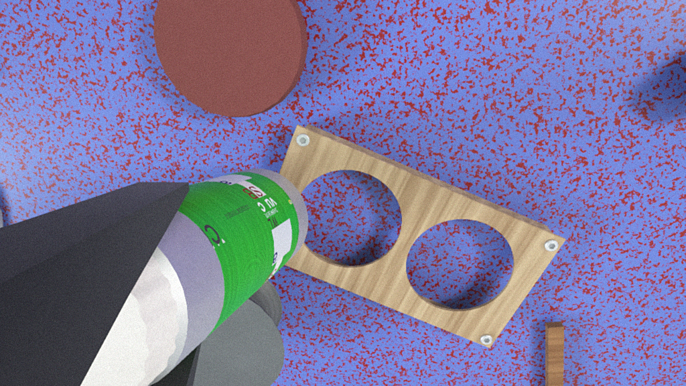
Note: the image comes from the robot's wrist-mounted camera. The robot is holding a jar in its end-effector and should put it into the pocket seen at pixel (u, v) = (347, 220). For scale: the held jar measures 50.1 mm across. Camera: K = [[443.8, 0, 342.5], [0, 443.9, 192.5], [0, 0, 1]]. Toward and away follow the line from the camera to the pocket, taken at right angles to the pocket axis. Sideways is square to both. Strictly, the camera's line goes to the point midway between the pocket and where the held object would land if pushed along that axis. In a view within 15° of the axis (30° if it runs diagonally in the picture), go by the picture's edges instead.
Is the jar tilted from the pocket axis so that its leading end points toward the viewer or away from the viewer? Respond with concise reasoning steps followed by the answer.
Leading end at (261, 217)
50 mm back along its center line: (211, 245)
If it were straight, that would be at (228, 270)
The difference has a component of 14.5 px toward the viewer
At about 2.13 px/mm, that's 14.5 / 2.13 = 6.8 mm
Its back end leans asin(6.8 / 50) = 8° that way, so its leading end points away from the viewer
Answer: Away
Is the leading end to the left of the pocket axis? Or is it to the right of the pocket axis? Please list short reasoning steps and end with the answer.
Leading end at (261, 217), pocket at (347, 220)
Gap along the axis ≈ 13.3 mm
Pushed straight in, it lands at (268, 207)
Its miss has a component of 78.8 px to the left
Scale that way ≈ 1.9 px/mm
Offset = 78.8 / 1.9 = 41.5 mm
Answer: Left
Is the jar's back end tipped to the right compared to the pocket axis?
No
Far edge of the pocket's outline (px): (328, 263)
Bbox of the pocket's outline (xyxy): [294, 169, 401, 267]
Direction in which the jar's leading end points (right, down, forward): [0.22, -0.17, 0.96]
